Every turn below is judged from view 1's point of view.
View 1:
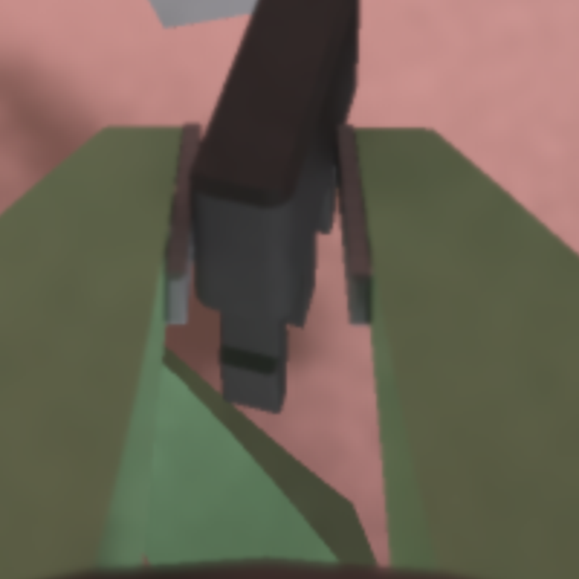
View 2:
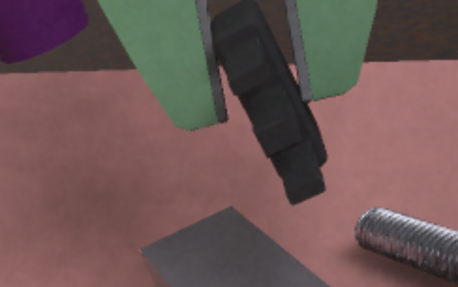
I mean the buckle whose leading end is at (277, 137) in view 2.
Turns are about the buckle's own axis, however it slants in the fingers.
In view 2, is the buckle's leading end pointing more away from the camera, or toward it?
toward
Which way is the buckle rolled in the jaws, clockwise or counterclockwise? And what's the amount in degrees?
15° clockwise
